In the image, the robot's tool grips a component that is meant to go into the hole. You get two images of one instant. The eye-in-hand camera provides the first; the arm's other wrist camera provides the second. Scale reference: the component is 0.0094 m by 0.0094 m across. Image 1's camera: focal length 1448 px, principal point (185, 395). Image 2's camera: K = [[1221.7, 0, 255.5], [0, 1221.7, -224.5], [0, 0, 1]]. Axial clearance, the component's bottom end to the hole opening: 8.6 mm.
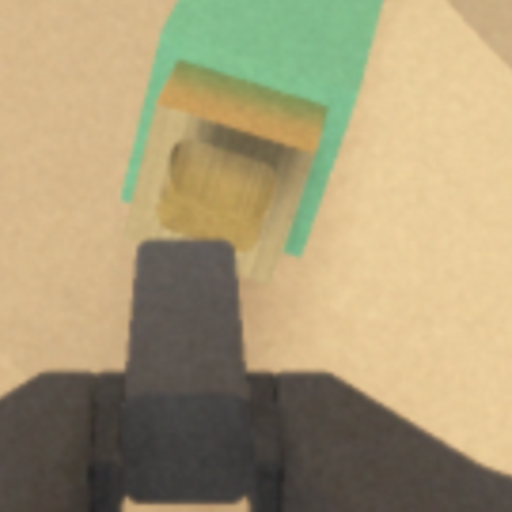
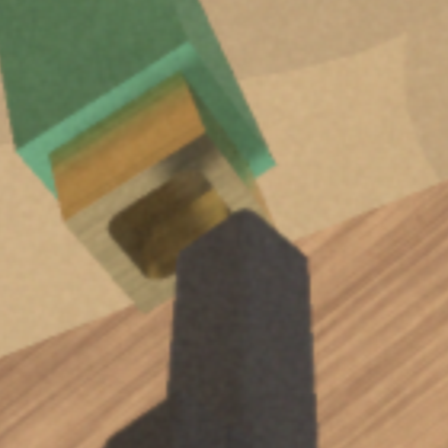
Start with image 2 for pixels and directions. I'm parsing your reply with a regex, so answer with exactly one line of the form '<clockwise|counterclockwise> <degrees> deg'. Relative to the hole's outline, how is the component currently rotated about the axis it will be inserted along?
counterclockwise 15 deg

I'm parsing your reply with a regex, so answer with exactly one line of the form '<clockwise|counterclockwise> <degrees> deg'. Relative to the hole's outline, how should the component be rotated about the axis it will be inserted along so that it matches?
clockwise 15 deg

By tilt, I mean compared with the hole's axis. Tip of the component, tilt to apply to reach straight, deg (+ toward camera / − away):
5°

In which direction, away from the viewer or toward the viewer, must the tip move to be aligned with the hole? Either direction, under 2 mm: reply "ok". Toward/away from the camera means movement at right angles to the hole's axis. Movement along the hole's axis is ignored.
ok

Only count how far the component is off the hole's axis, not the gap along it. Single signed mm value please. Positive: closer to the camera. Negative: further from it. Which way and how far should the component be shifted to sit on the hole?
-1

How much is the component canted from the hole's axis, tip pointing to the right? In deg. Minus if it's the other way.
16

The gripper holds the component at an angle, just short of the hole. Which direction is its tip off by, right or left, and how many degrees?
Right, 16 degrees
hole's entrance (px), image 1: (215, 197)
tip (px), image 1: (185, 285)
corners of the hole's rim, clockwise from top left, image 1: (175, 133), (282, 168), (253, 257), (151, 224)
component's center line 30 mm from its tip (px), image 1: (185, 426)
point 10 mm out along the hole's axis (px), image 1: (194, 250)
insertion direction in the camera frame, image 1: [0.21, -0.60, 0.77]
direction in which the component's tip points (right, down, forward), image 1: [0.00, -0.43, 0.90]
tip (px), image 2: (243, 260)
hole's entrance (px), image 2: (173, 226)
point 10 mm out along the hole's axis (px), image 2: (199, 303)
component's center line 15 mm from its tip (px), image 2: (241, 399)
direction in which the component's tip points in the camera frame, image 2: [0.00, -0.38, 0.92]
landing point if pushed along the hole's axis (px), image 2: (218, 197)
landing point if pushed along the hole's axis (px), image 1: (203, 239)
